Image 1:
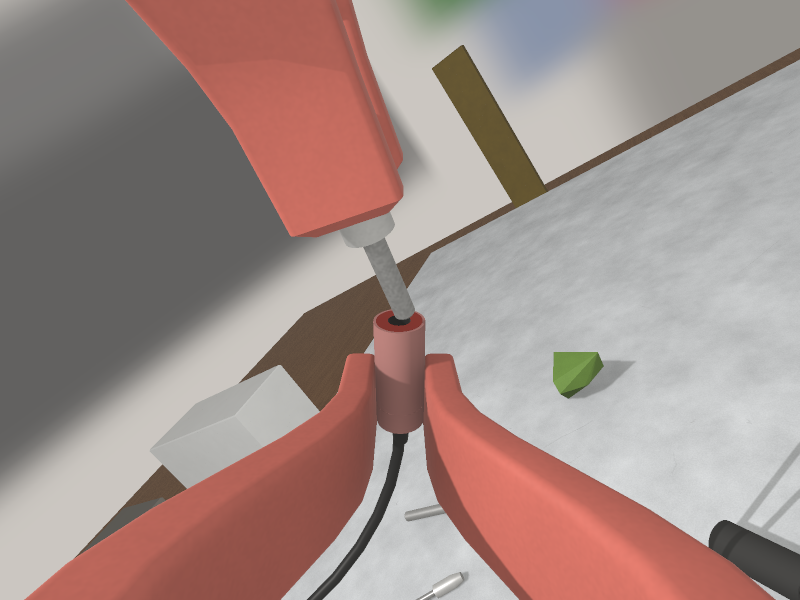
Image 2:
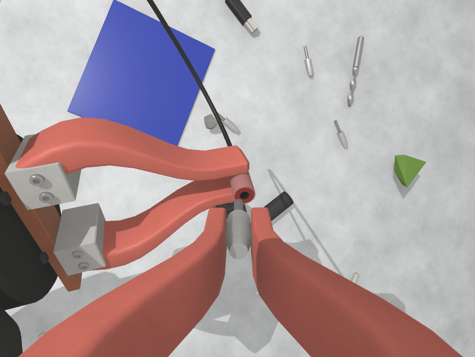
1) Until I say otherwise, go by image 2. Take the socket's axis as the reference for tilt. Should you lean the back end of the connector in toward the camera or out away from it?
away
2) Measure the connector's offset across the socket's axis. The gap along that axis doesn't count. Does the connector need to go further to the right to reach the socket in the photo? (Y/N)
Y
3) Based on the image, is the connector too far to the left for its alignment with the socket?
Yes
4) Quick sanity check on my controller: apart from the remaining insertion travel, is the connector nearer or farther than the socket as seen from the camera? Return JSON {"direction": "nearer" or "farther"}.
{"direction": "farther"}
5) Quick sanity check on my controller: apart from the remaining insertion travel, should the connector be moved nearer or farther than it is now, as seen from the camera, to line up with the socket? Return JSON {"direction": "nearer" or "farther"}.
{"direction": "nearer"}
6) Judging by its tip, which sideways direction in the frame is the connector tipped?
Right
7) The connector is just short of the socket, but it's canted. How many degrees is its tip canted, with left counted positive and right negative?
-4°
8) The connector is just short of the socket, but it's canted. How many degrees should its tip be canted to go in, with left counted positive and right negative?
+4°
